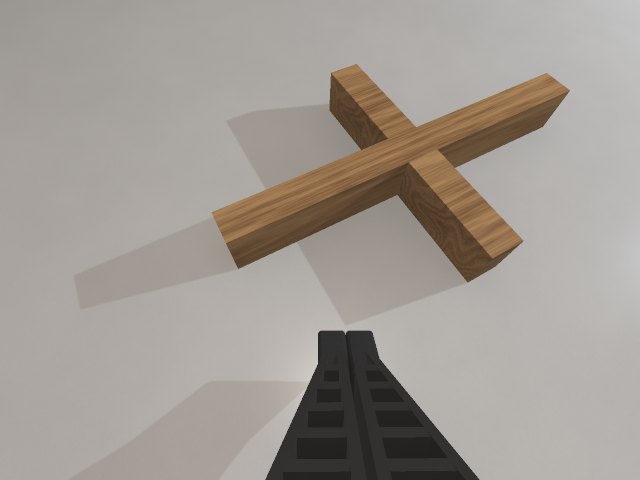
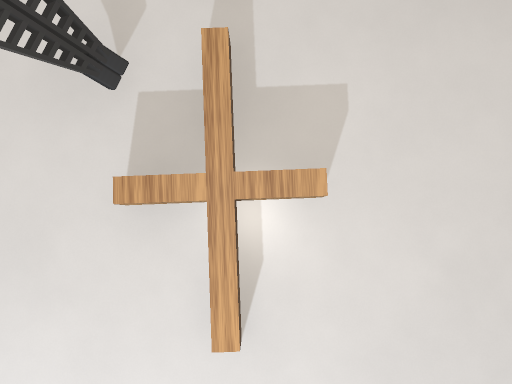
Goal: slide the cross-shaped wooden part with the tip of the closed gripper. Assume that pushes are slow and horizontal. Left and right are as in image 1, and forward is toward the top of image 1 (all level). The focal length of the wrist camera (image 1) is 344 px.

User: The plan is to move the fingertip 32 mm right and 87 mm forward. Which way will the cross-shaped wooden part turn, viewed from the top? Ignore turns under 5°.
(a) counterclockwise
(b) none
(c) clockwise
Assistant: b

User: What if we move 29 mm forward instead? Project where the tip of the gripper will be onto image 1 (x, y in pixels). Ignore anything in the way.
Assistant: (342, 261)

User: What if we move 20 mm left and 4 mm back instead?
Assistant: (283, 356)

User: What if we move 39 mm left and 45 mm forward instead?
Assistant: (239, 223)
